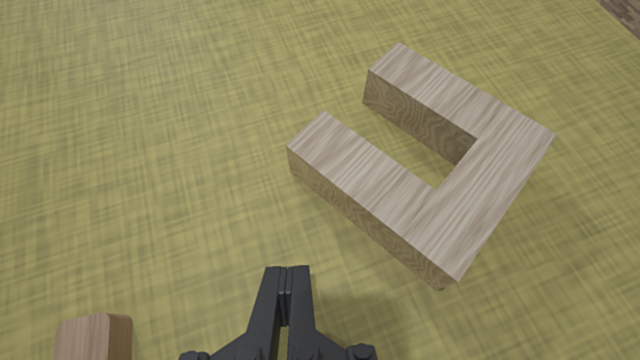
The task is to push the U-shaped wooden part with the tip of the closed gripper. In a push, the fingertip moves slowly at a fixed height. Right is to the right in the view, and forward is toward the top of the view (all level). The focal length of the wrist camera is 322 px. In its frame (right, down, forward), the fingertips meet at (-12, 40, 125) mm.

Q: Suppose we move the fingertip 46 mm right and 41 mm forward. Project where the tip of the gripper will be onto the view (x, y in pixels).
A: (395, 186)

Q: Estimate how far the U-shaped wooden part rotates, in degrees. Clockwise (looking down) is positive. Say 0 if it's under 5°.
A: 0
